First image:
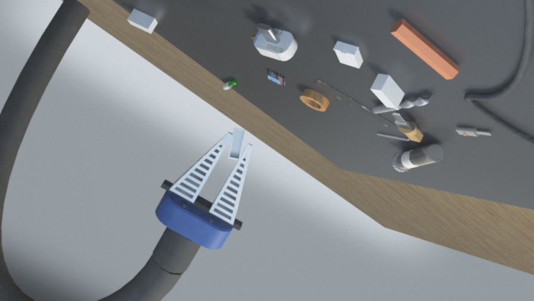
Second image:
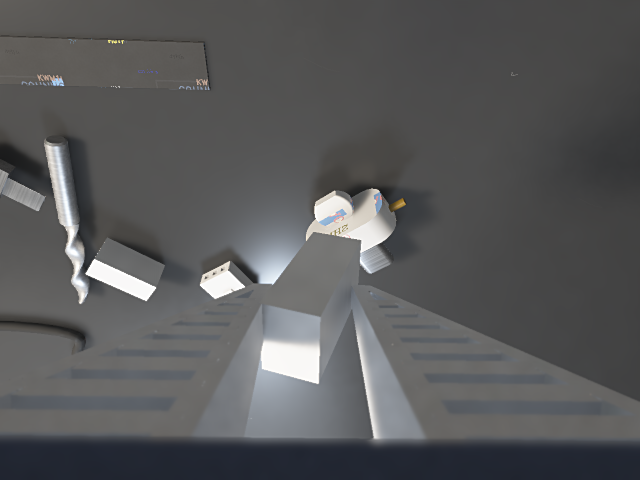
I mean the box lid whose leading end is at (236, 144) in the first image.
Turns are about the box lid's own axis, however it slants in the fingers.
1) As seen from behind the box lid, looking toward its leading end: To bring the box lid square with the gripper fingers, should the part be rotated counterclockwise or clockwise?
Counterclockwise
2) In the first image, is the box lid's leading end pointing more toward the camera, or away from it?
Toward
